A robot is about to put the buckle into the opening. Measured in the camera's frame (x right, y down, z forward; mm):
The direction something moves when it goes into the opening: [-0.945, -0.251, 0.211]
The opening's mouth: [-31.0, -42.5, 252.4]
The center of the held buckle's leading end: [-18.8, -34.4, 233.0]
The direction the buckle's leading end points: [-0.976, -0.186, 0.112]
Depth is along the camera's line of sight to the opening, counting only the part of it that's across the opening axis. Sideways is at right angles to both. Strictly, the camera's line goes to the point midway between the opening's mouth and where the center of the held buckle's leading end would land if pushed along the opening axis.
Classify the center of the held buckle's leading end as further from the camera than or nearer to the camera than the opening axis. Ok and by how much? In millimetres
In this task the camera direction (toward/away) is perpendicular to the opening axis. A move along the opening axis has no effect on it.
Nearer, 16.5 mm
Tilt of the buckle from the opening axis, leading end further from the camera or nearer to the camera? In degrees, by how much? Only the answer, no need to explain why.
Nearer, 6°
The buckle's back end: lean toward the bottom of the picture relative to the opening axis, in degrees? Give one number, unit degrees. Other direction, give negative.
-3
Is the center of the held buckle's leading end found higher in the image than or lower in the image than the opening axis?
Lower
